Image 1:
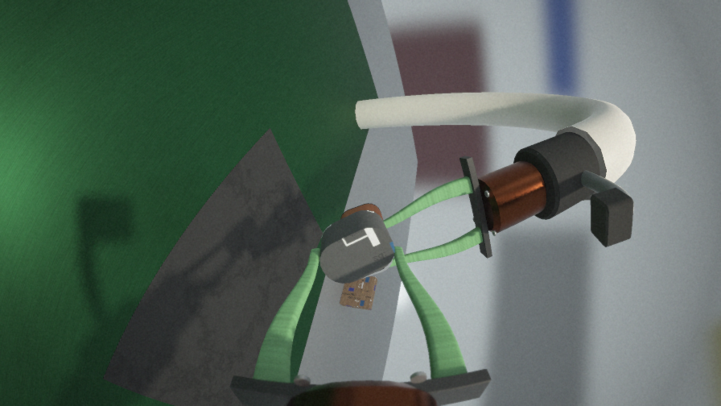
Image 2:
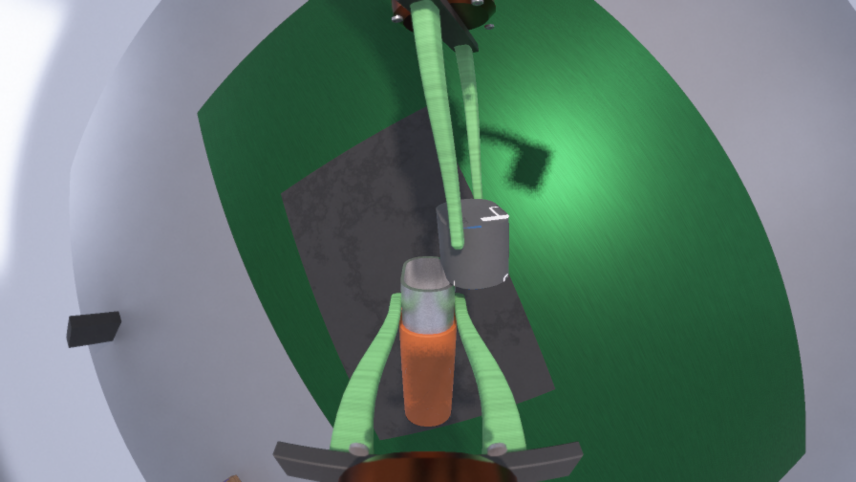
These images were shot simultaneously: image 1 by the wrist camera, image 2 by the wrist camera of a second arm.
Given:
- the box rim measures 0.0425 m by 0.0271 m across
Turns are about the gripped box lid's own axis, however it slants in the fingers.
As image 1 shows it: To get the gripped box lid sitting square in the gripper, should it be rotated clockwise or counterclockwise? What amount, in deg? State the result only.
25° clockwise
